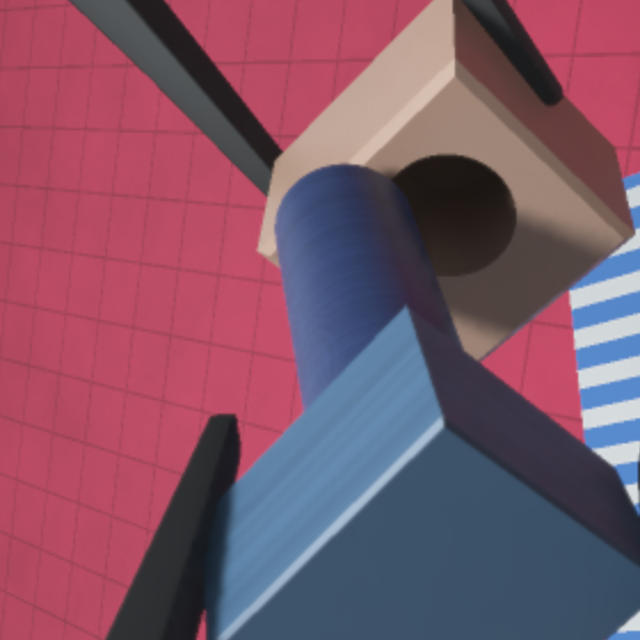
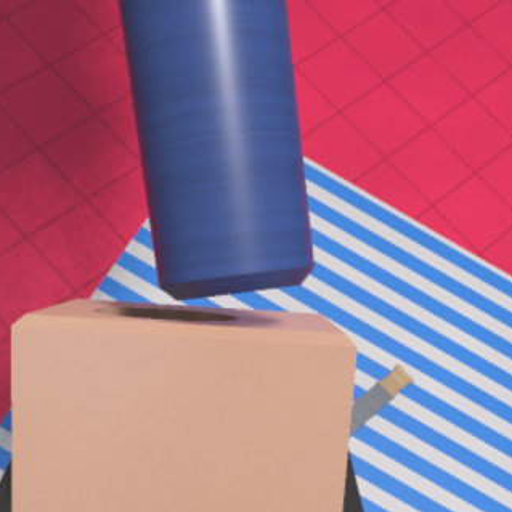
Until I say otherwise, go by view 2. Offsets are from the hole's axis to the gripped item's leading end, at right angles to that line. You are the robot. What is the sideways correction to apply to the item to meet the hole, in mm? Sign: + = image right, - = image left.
-9.3 mm

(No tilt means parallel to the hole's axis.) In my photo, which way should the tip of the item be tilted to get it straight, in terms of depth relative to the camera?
Away from the camera

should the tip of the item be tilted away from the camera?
yes

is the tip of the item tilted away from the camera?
no

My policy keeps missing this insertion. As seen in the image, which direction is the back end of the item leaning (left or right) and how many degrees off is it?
Left, 10.4 degrees

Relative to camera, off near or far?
Near
